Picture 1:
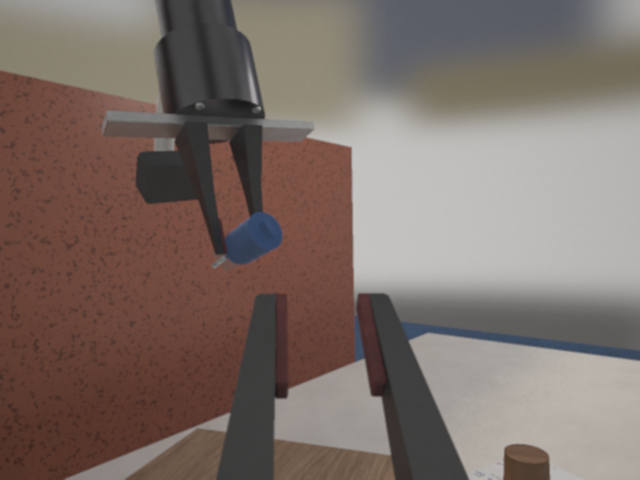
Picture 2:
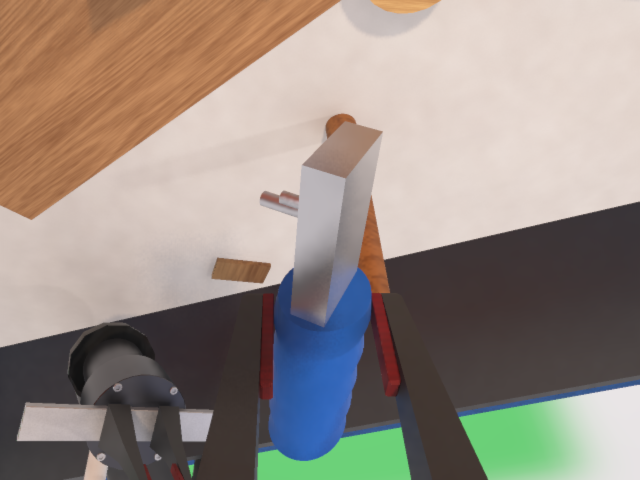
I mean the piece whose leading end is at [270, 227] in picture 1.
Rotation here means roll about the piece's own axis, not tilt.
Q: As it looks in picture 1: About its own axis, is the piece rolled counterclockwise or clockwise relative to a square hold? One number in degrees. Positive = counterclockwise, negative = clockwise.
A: +27
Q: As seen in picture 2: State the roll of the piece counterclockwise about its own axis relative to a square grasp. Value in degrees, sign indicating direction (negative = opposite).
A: -27
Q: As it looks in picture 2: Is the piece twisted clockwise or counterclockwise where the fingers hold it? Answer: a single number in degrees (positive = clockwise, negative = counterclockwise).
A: +27
